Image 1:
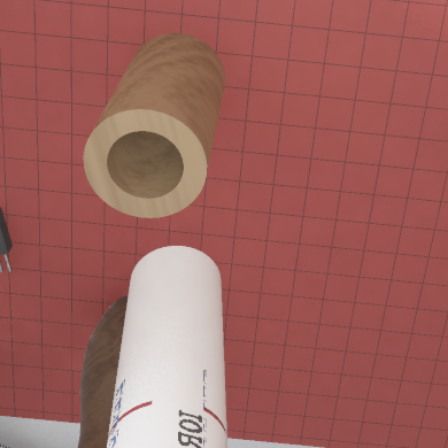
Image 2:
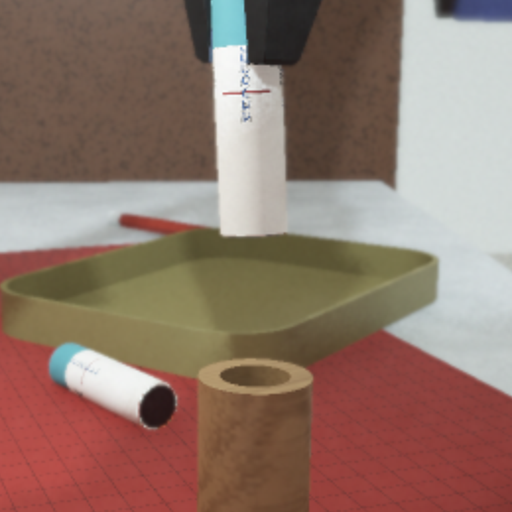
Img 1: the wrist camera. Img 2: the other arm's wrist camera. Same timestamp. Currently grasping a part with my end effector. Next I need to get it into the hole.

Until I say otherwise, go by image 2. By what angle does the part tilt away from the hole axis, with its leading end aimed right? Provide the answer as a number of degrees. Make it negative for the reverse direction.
3

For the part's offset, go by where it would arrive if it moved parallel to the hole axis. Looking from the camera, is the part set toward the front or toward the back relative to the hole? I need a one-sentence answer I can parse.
It is set toward the back.

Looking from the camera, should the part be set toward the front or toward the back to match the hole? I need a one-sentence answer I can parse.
It should be set toward the front.

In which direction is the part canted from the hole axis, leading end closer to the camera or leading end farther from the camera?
Closer

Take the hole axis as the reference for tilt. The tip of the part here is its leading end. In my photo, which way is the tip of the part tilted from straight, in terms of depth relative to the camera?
Toward the camera
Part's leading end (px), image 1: (176, 281)
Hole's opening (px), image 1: (145, 165)
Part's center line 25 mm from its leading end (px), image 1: (169, 411)
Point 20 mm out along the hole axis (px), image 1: (122, 225)
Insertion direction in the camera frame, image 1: [0.03, -0.36, 0.93]
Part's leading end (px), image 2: (254, 234)
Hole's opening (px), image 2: (255, 375)
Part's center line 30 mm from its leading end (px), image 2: (248, 92)
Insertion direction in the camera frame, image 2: [0.00, 0.97, 0.22]
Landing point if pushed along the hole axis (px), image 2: (252, 360)
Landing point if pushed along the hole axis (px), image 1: (197, 186)

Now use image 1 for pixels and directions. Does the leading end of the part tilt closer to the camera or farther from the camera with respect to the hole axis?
Farther
